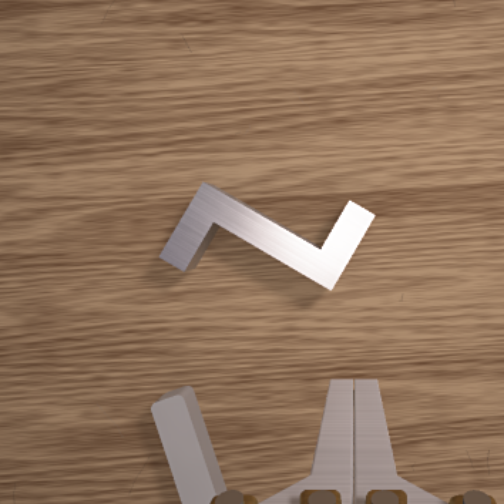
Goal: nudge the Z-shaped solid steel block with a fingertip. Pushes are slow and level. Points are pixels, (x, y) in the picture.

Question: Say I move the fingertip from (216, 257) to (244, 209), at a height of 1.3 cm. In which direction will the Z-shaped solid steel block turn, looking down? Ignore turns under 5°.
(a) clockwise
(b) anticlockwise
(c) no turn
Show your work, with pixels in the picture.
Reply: In the picture, it goes mostly up.
The center of mass is at (270, 235).
The push's line passes left of the center of mass.
Pushing up, left of the center of mass, turns it clockwise.
Answer: a
